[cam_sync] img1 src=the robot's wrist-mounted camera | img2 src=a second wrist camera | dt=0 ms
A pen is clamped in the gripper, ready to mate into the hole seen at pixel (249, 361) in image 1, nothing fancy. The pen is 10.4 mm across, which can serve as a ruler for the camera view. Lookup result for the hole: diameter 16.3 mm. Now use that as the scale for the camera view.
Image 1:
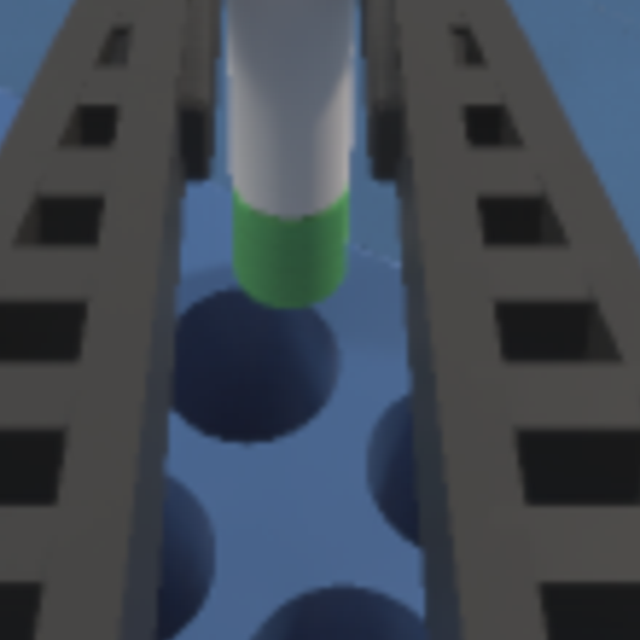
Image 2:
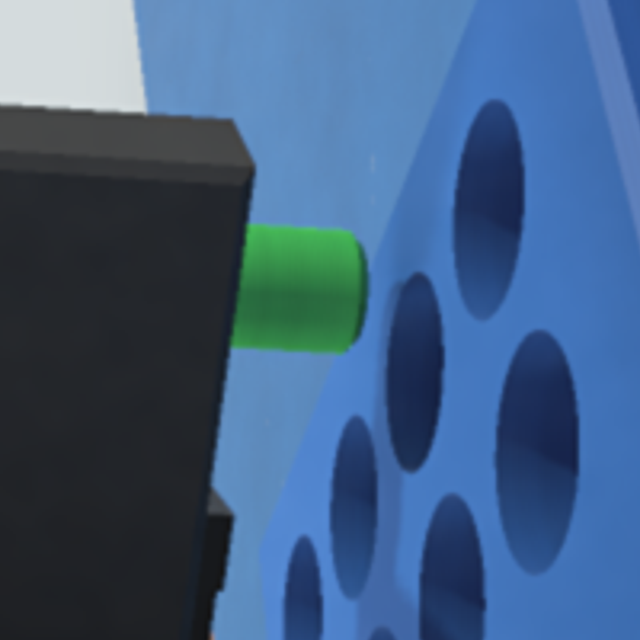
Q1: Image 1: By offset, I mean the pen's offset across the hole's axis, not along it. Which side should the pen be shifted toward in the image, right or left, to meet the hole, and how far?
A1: Left, 4 mm

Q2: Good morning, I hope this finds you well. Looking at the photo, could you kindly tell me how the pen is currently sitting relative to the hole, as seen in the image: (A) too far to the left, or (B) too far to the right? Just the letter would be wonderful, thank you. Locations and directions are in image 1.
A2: B

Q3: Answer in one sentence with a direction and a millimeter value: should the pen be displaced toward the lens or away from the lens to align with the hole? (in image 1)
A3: It should be displaced 7 mm toward the lens.

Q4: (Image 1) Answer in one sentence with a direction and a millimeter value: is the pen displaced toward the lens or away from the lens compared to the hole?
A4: It is displaced 7 mm away from the lens.
